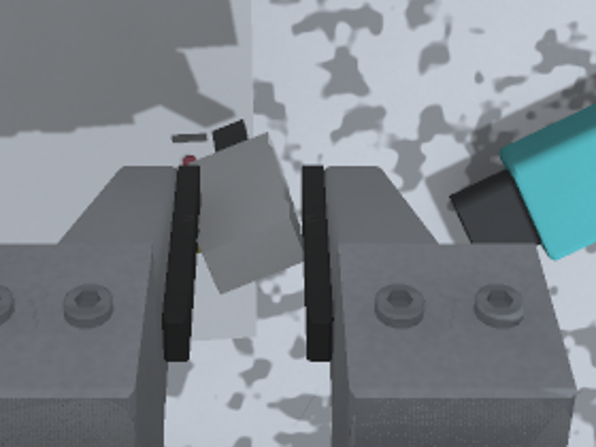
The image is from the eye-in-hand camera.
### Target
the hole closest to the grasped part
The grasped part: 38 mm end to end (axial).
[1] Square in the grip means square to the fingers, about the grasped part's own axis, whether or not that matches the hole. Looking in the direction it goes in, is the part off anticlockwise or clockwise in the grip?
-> anticlockwise
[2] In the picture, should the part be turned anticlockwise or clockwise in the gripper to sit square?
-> clockwise
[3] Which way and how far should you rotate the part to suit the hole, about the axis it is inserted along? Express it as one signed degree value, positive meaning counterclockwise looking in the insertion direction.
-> -20°
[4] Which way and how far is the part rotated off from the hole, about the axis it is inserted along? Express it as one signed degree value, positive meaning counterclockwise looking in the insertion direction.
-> +20°
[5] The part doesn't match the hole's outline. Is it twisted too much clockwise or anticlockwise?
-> anticlockwise
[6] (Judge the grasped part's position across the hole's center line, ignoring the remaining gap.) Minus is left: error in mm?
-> 5 mm
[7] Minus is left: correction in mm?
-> -5 mm
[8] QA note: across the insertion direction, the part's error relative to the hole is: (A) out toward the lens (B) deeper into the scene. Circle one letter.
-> A
